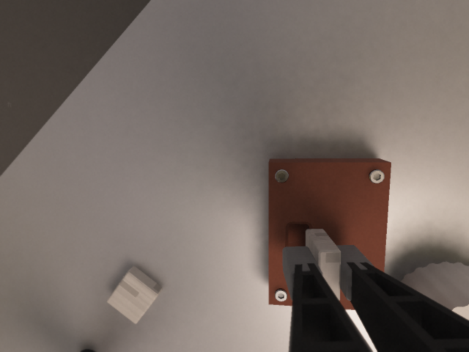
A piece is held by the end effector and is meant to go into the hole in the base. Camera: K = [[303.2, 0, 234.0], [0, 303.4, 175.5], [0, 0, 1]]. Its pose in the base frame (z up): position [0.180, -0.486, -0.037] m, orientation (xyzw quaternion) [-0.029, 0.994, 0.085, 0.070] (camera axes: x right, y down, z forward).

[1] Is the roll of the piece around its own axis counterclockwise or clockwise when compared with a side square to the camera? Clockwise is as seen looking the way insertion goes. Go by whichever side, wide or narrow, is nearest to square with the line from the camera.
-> clockwise
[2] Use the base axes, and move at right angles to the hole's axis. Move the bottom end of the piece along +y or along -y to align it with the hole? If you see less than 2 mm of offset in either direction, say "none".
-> none
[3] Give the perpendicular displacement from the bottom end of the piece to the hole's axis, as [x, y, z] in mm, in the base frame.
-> [6.2, 0.6, 0.0]
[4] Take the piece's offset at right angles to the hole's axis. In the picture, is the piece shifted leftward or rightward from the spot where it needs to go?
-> It's shifted rightward.
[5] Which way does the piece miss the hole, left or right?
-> right
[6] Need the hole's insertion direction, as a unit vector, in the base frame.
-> [0.00, 0.00, -1.00]
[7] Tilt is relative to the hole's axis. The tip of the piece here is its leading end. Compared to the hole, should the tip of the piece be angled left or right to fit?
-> Right.
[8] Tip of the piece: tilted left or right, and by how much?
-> Left by 6.9°
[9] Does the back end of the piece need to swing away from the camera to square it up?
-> No
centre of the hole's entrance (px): (298, 248)
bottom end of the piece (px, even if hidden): (314, 251)
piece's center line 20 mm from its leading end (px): (328, 274)
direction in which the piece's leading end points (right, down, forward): [0.02, -0.17, 0.99]
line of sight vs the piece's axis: 26.7 degrees
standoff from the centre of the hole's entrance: 3 mm
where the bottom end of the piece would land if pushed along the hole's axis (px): (313, 248)
